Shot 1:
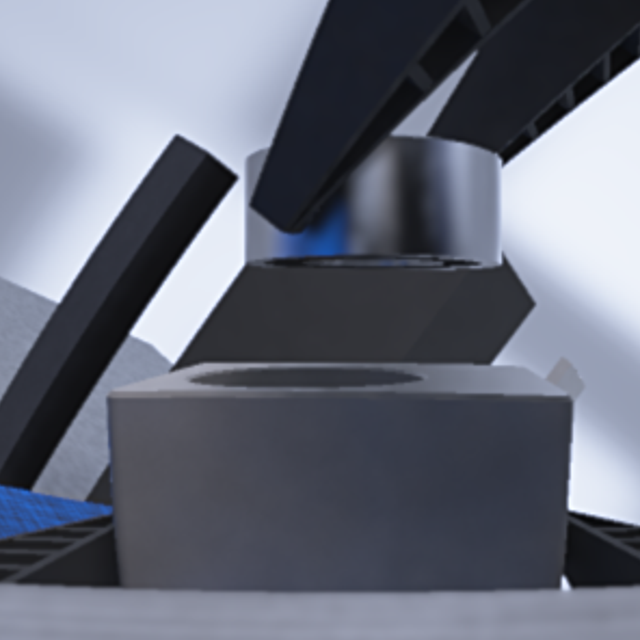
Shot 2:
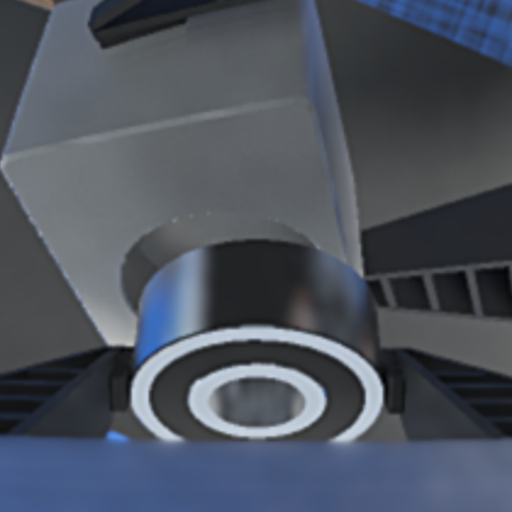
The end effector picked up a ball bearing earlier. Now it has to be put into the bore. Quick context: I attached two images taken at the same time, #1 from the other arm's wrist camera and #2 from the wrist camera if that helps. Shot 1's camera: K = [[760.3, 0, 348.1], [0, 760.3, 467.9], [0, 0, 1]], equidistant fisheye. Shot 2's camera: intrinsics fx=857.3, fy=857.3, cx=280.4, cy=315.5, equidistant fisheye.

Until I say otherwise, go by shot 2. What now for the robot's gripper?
Shift the ball bearing 5 mm to the left and 13 mm further from the camera. Then guide it straight in.
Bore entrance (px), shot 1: (306, 375)
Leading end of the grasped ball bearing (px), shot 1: (373, 262)
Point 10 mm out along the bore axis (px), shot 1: (305, 309)
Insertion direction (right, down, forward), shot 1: [0.00, 0.98, 0.21]
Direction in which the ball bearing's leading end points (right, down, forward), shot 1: [0.00, 0.98, 0.21]
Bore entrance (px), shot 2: (225, 287)
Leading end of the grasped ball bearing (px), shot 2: (257, 320)
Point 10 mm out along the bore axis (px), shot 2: (224, 334)
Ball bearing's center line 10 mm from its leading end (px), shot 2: (257, 376)
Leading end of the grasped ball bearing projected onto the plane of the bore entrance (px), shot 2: (258, 238)
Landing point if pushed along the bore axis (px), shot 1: (372, 381)
